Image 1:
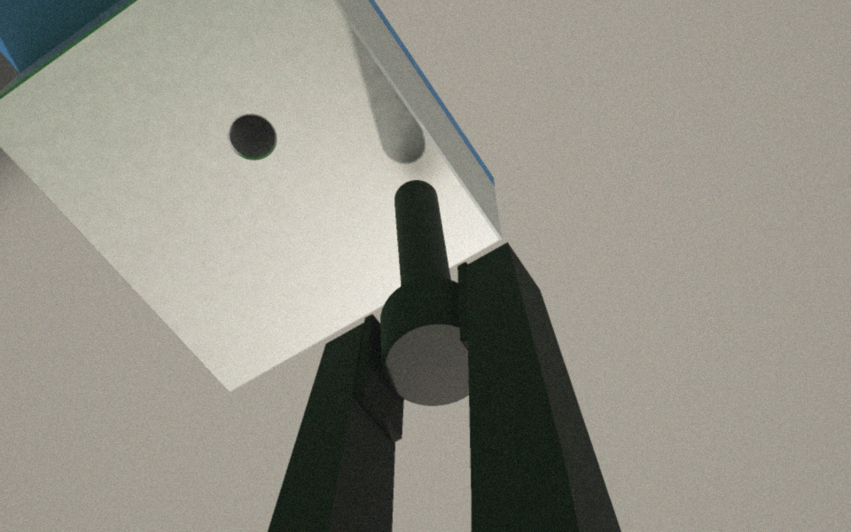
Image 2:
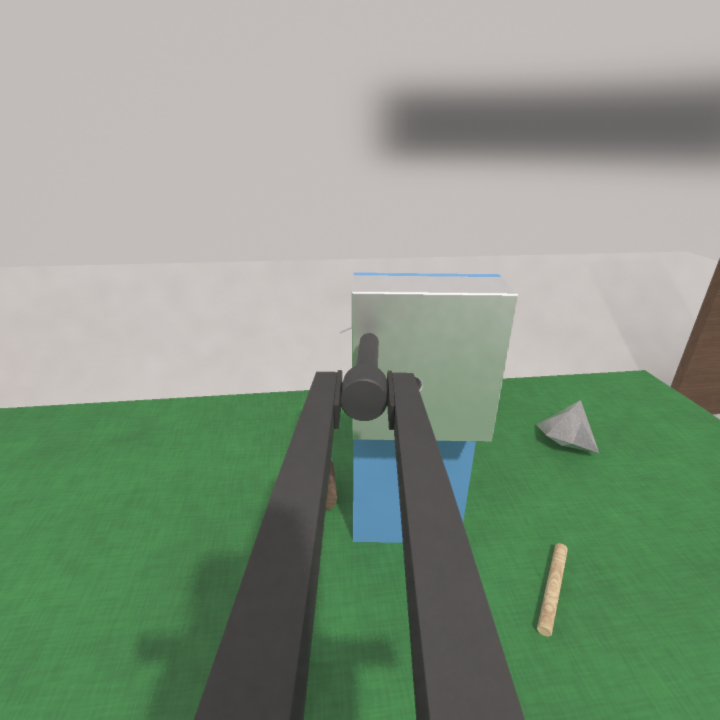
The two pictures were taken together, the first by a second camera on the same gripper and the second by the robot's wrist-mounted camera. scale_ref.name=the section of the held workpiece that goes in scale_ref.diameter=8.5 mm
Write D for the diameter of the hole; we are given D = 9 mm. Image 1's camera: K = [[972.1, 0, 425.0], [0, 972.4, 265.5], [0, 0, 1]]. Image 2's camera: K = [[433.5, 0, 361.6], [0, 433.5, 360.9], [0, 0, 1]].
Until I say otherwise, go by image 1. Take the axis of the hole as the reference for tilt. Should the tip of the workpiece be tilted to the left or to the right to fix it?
The tip should be tilted to the right.
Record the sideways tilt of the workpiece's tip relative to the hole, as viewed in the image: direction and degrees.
Left, 4°
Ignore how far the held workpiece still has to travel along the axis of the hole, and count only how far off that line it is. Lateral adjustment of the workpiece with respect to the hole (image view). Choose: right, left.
Left
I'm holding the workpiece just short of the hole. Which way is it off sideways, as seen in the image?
Right.
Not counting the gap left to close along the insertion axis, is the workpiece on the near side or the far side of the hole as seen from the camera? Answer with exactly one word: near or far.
far
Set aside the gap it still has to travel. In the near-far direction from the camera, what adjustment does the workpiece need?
Move it nearer the camera.
